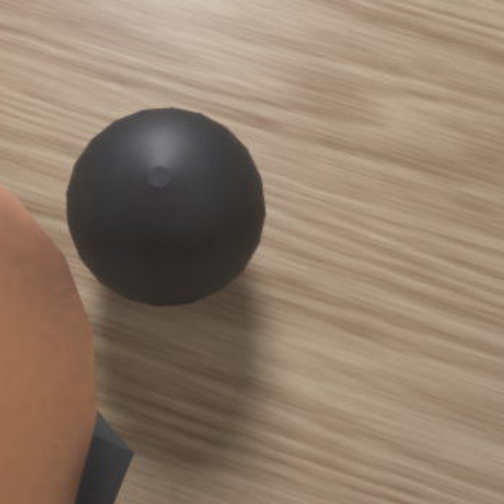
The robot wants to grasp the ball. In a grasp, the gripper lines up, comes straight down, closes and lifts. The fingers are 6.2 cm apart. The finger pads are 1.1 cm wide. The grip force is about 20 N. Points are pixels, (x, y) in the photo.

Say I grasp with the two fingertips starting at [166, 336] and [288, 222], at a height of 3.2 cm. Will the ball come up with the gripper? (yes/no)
no
